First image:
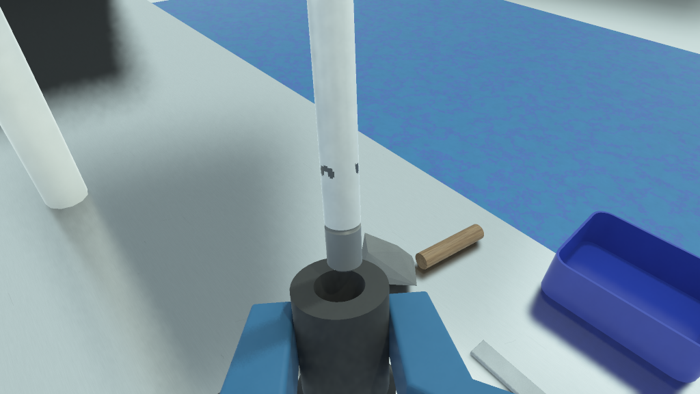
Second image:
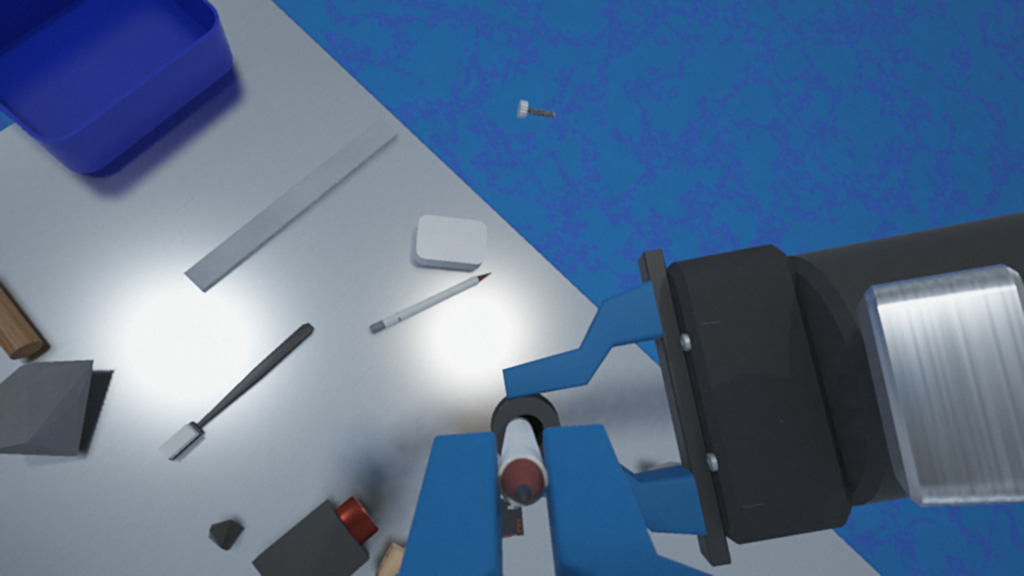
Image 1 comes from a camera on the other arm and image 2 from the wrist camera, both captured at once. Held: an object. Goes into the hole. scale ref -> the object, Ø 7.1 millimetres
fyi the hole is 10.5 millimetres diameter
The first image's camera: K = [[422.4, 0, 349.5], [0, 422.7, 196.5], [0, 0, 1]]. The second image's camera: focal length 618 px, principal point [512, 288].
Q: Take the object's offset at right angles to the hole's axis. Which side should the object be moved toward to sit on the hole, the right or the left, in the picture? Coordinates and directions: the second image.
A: right
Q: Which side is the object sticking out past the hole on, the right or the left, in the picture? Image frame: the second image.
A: left
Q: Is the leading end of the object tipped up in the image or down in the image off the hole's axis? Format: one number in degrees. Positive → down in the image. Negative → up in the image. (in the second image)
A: +0.1
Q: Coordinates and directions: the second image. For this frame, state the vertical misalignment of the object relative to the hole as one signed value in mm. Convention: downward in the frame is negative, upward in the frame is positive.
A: +1.0 mm
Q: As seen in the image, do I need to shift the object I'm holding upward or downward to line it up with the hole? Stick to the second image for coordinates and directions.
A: downward
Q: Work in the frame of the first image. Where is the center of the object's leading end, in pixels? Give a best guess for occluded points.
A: [344, 264]
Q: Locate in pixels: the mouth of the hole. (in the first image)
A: [339, 284]
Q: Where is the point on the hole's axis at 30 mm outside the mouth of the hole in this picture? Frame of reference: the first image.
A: [329, 142]
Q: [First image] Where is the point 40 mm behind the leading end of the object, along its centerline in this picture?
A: [333, 58]
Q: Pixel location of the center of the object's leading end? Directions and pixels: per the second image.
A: [518, 430]
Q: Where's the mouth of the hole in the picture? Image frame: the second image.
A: [526, 432]
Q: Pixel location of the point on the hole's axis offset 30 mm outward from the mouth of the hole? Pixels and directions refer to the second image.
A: [528, 443]
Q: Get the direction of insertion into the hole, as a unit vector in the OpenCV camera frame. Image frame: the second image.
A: [0.01, 0.15, 0.99]
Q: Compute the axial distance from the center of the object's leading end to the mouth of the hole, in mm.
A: 3.4 mm
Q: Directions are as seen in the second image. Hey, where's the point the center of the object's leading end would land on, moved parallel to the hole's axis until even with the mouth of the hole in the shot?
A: [518, 429]
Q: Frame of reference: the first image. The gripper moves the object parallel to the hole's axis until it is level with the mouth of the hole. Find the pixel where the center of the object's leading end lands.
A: [345, 278]
